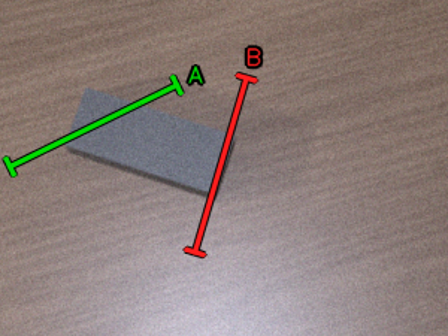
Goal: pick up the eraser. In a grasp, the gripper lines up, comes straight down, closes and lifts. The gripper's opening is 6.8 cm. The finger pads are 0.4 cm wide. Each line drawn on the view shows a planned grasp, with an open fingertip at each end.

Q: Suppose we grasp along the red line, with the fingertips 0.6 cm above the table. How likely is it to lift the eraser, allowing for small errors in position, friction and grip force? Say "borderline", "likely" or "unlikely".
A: likely
